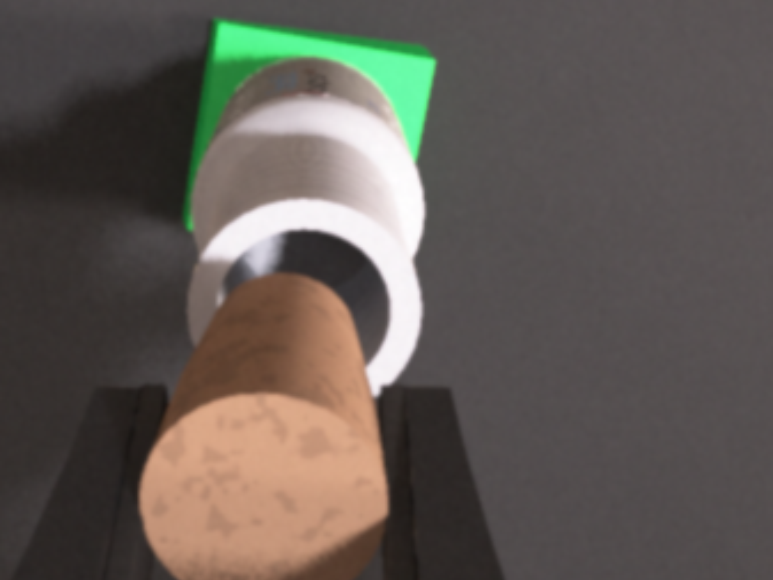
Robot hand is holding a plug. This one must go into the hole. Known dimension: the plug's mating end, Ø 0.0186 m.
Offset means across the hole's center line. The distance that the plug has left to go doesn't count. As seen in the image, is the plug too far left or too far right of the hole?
Too far left
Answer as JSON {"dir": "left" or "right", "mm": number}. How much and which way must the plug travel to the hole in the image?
{"dir": "right", "mm": 2.1}
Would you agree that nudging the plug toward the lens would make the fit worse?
No
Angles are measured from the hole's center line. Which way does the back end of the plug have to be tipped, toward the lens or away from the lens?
Toward the lens
